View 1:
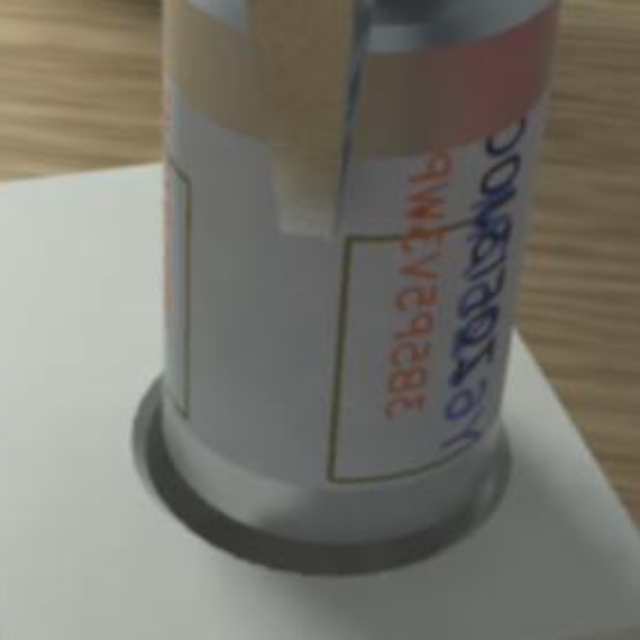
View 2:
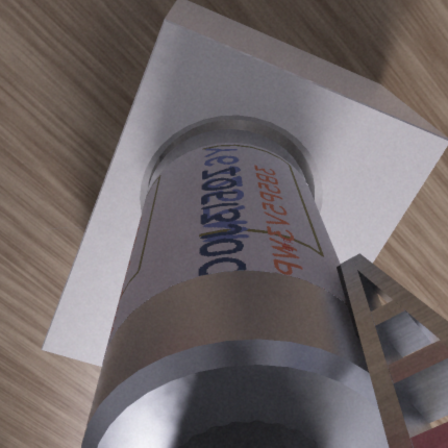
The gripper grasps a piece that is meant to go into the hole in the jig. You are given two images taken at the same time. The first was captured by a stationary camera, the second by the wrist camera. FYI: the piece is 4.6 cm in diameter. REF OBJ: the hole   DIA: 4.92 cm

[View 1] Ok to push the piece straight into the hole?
Yes. It's lined up and straight, so guide it straight in.
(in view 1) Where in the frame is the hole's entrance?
[318, 439]
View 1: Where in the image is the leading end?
[326, 436]
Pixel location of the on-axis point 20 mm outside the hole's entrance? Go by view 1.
[326, 328]
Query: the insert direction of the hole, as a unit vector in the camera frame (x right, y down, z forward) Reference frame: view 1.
[0.04, 0.80, 0.60]
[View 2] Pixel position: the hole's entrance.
[231, 201]
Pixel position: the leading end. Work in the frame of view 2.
[227, 201]
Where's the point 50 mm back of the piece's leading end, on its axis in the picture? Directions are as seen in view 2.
[236, 331]
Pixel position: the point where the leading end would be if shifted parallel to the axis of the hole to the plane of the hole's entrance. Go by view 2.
[227, 200]
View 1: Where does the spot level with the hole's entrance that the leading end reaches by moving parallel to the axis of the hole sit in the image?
[326, 437]
